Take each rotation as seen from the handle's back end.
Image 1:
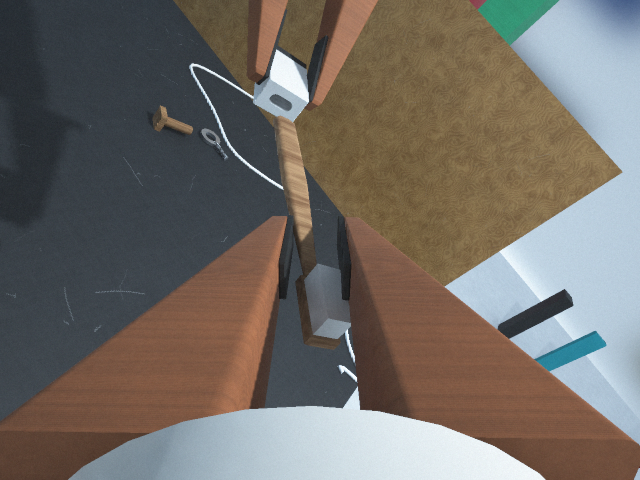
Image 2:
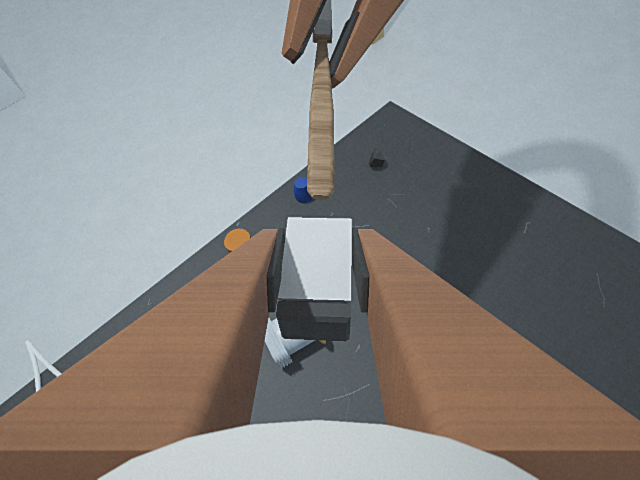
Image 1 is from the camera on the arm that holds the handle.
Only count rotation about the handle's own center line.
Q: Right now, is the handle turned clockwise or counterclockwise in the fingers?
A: clockwise

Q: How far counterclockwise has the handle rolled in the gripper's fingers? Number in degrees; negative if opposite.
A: -30
